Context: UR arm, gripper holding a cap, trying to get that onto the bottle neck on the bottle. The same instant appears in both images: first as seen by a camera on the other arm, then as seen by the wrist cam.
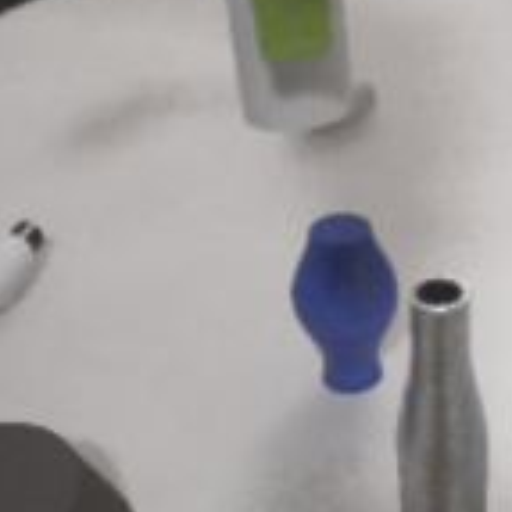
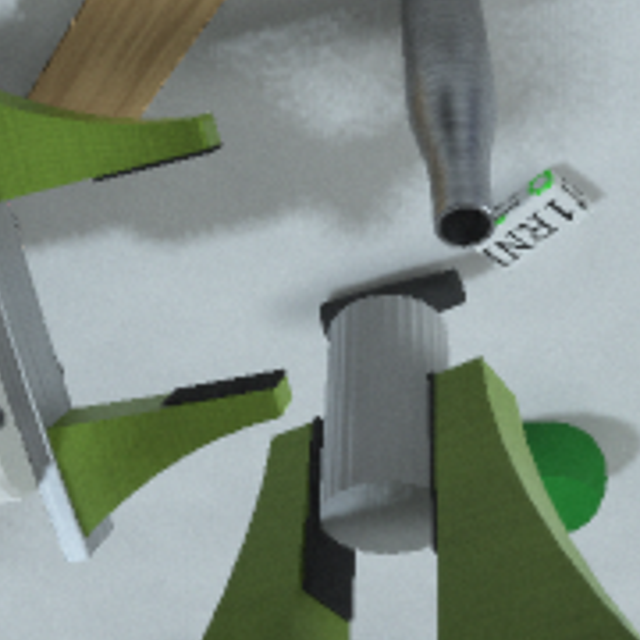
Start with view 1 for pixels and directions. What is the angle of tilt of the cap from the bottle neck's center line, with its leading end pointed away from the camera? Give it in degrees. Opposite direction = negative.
0

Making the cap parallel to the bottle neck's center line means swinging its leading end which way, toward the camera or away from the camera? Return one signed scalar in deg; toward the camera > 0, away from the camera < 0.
0

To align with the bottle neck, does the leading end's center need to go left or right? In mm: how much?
right, 19 mm

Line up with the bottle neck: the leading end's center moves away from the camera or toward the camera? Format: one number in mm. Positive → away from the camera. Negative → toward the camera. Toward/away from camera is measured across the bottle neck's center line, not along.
+5
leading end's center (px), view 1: x=298, y=109
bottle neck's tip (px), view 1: x=438, y=292
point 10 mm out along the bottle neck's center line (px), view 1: x=438, y=238
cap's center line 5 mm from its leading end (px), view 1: x=294, y=75
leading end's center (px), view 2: x=388, y=336
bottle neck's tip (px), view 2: x=464, y=226
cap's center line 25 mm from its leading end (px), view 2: x=388, y=498
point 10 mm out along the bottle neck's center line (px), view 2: x=469, y=272
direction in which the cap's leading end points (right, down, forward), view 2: [0.00, -0.61, 0.80]
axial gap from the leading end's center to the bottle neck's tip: 35 mm
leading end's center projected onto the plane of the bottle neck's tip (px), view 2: x=383, y=156
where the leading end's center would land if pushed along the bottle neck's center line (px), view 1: x=318, y=318

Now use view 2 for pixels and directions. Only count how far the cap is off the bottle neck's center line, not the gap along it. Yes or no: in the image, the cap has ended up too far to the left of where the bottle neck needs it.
Yes
